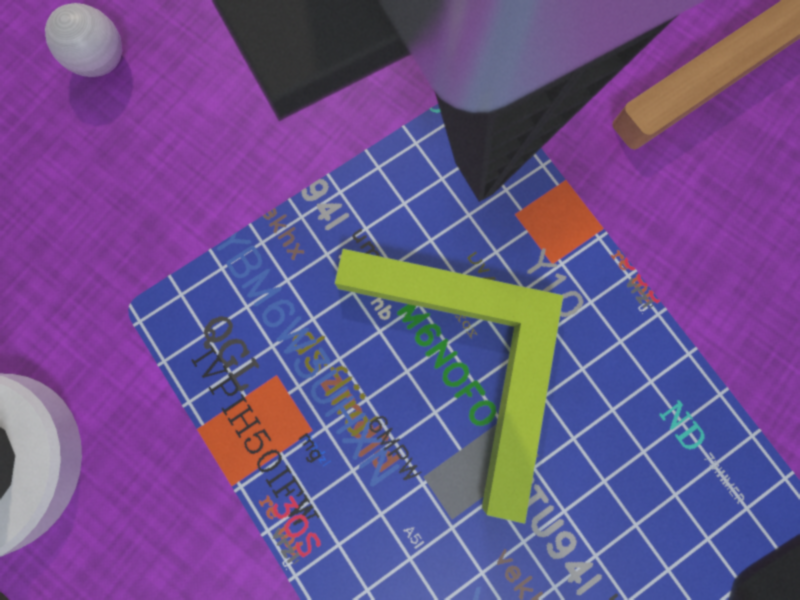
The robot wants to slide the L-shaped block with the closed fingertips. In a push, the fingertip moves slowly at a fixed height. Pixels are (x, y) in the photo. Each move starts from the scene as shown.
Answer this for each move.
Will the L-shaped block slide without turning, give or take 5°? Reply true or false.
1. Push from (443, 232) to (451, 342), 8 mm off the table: false
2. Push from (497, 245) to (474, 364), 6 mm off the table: true
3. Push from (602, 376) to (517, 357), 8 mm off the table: true
